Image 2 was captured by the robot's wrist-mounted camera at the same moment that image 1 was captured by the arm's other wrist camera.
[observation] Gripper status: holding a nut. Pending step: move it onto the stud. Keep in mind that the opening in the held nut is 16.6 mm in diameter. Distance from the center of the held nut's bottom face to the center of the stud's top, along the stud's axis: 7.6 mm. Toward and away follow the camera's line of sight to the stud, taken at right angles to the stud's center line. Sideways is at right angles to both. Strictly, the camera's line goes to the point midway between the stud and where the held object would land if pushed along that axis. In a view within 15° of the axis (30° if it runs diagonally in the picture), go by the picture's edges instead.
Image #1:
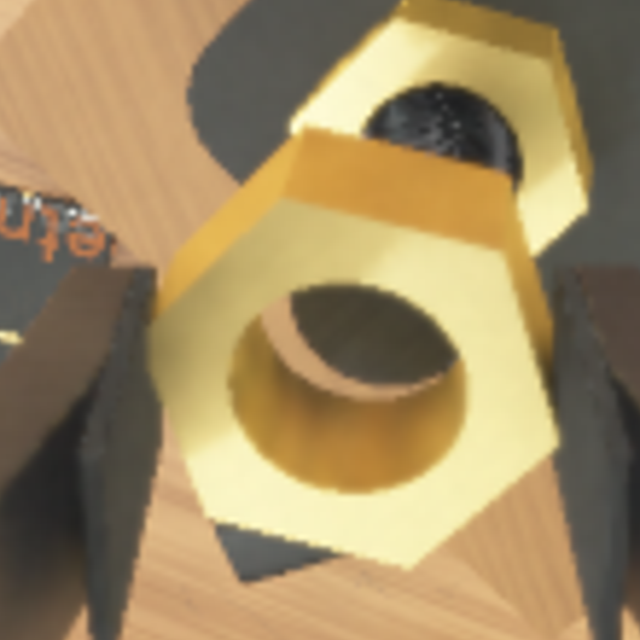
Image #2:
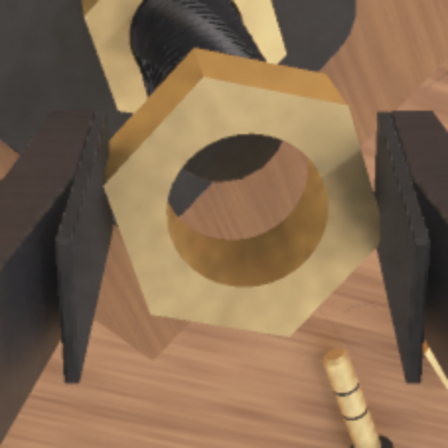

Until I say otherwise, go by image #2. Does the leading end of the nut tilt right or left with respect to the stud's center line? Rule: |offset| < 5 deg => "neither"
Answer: neither

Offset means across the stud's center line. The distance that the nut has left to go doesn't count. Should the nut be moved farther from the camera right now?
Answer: No

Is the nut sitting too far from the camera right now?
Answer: Yes

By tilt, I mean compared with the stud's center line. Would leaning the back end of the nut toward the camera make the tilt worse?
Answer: Yes
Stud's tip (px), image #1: (383, 301)
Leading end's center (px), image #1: (367, 302)
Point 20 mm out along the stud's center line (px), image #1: (341, 406)
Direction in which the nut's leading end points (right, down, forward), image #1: [0.10, -0.46, 0.88]
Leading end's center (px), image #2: (234, 170)
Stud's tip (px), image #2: (223, 122)
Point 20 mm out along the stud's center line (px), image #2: (252, 191)
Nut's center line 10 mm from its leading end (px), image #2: (244, 200)
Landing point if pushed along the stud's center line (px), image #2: (224, 145)
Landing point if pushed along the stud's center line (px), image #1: (382, 266)

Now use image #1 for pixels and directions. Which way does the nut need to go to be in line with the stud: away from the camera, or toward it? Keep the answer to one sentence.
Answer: It needs to go away from the camera.

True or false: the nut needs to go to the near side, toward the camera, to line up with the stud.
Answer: False
